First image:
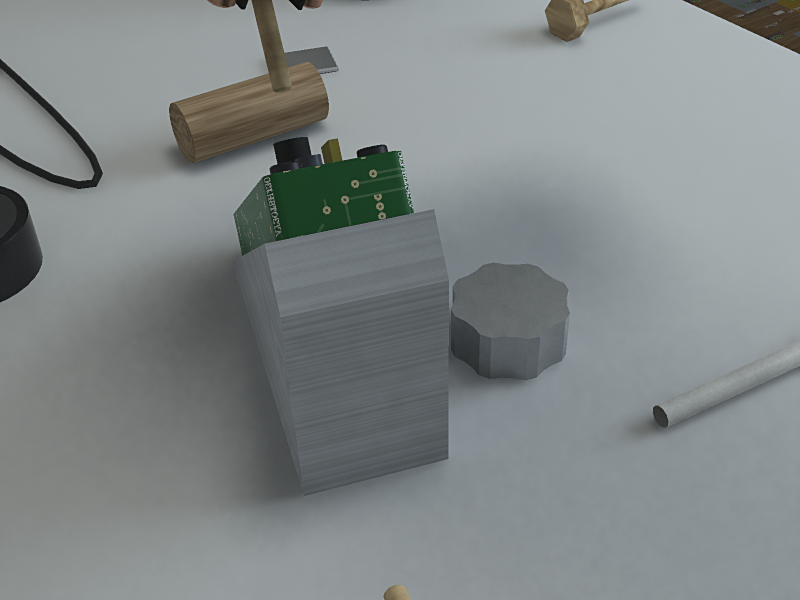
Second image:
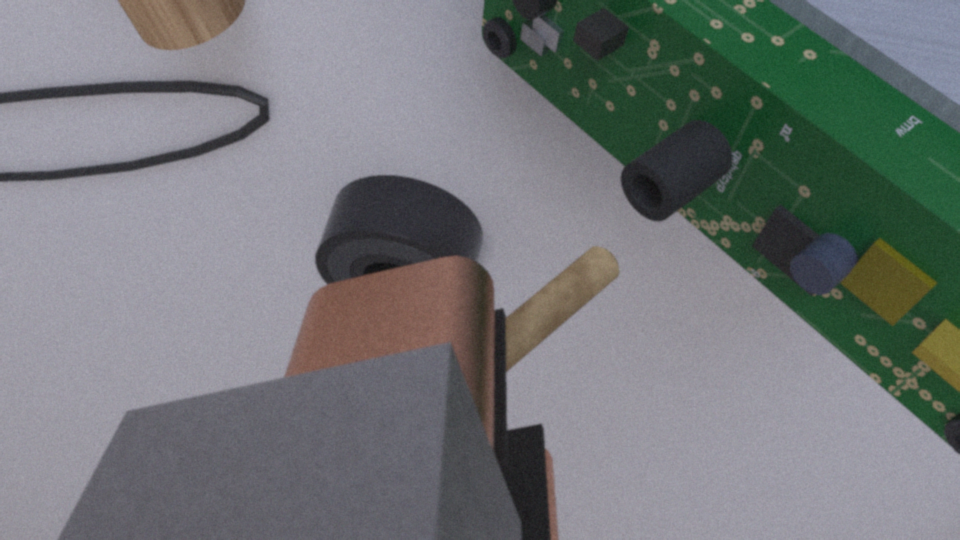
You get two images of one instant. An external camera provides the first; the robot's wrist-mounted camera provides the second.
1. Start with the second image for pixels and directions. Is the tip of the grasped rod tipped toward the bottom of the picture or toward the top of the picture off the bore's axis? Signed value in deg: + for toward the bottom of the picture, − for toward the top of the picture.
-3
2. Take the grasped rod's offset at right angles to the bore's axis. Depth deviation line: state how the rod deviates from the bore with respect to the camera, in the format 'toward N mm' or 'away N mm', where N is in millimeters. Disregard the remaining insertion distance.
toward 1.6 mm
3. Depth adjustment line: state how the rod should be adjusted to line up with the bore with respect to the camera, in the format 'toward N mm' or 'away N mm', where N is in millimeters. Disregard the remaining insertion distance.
away 1.6 mm
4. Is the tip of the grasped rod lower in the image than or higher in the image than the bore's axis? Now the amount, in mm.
Lower, 4.0 mm
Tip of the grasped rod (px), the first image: [283, 91]
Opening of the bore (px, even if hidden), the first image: [290, 140]
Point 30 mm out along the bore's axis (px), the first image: [265, 23]
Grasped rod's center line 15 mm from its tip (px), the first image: [268, 30]
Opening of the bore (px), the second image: [645, 192]
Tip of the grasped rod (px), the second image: [607, 259]
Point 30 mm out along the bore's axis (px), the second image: [474, 315]
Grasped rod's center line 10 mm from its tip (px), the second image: [551, 306]
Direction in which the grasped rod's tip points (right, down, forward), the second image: [0.73, -0.56, 0.39]
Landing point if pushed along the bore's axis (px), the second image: [670, 212]
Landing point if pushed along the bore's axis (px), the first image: [293, 138]
